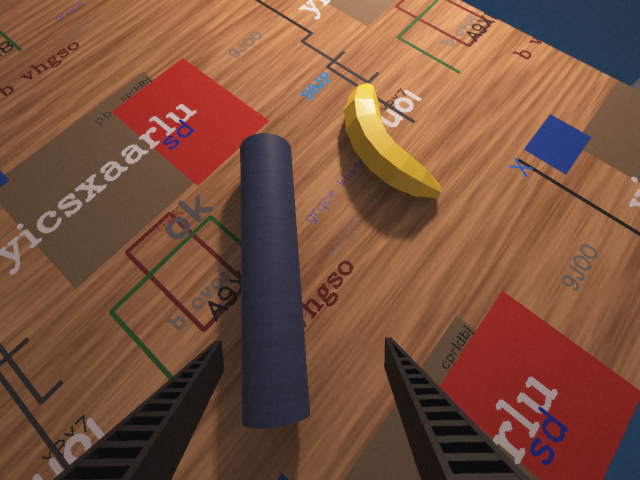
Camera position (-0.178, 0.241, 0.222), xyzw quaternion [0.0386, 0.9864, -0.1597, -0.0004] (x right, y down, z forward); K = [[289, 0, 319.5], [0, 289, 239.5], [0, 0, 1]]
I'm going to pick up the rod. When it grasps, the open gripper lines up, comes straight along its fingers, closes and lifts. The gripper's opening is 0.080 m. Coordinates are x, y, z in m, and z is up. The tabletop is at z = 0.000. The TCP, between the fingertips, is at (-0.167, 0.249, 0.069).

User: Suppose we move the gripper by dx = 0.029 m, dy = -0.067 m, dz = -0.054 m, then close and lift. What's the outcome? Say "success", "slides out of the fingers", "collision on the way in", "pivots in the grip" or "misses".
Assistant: success

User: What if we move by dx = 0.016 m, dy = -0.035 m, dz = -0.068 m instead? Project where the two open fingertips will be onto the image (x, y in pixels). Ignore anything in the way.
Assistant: (233, 302) and (339, 300)
